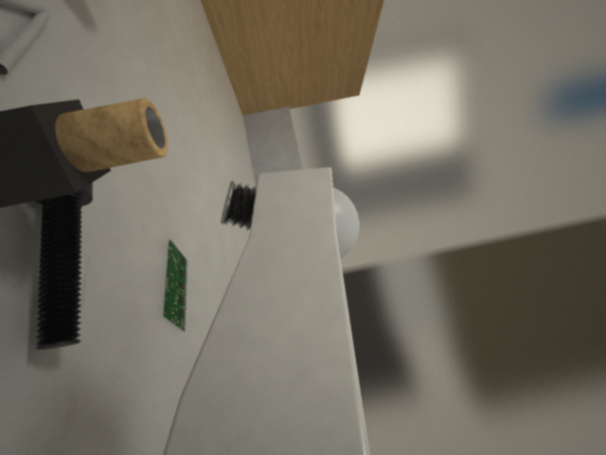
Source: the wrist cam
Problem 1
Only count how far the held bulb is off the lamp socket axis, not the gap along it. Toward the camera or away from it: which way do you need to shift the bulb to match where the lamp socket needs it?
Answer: Away

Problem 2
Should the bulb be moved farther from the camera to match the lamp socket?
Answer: Yes

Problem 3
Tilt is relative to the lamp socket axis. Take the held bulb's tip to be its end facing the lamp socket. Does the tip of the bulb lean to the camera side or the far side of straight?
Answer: It leans to the camera side, by 9°.

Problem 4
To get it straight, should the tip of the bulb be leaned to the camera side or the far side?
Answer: Lean it 9° to the far side.

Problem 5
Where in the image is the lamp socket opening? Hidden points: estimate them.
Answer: (155, 128)

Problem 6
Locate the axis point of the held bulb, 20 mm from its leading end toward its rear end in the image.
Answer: (288, 217)

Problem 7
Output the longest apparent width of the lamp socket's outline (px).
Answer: 45

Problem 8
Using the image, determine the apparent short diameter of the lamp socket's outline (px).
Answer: 14

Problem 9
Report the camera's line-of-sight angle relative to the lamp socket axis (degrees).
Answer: 72

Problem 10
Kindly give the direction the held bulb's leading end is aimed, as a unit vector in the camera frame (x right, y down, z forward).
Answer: [-0.93, -0.23, -0.28]

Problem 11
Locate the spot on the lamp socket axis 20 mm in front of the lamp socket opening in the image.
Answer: (209, 117)

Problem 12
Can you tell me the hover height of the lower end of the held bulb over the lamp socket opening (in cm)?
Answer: 2.4

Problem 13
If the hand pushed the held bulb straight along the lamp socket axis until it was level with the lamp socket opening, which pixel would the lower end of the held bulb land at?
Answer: (146, 217)
